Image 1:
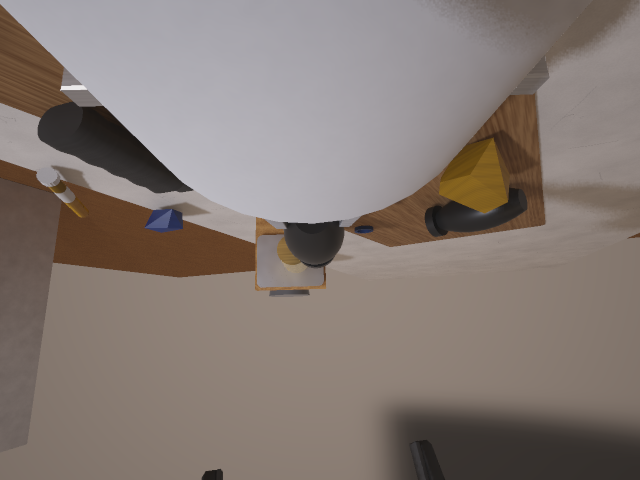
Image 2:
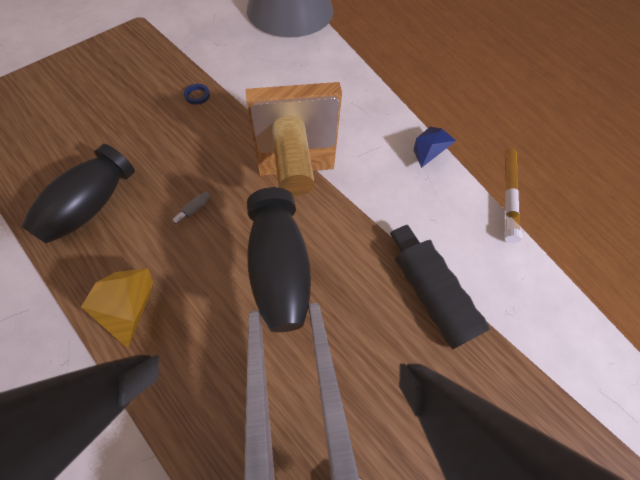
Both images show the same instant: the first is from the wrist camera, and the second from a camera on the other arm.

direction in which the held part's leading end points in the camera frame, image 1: [0.01, 0.21, 0.98]
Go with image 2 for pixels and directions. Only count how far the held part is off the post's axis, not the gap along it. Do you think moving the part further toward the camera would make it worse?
Yes
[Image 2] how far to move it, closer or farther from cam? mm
farther, 1.6 mm
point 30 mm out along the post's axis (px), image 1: (289, 241)
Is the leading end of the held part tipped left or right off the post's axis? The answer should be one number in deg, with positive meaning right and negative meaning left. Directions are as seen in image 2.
-1.3
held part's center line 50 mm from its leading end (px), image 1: (314, 231)
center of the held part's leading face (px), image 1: (316, 247)
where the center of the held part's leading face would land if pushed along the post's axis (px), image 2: (269, 187)
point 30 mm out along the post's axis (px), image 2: (302, 225)
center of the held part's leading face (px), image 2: (270, 201)
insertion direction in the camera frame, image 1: [-0.01, 0.22, 0.98]
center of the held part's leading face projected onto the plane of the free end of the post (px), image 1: (316, 250)
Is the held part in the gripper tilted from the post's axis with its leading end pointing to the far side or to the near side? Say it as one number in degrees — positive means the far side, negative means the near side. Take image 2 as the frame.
0.0
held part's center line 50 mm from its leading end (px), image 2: (279, 272)
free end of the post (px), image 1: (292, 249)
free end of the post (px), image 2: (296, 186)
